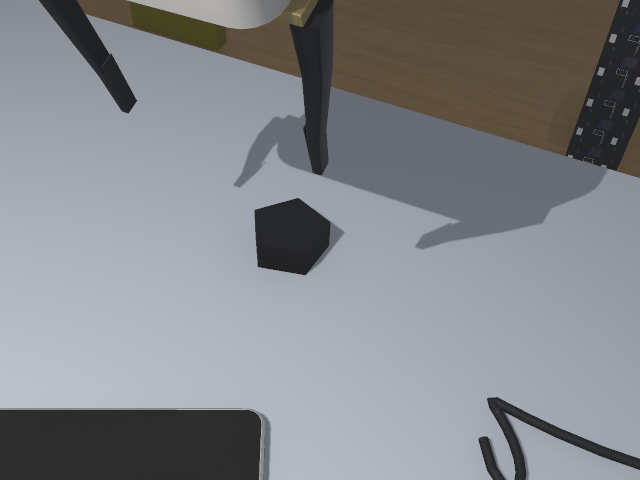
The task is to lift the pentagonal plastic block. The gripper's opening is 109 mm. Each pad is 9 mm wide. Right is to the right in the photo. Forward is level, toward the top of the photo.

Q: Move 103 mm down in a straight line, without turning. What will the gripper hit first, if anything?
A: Nothing
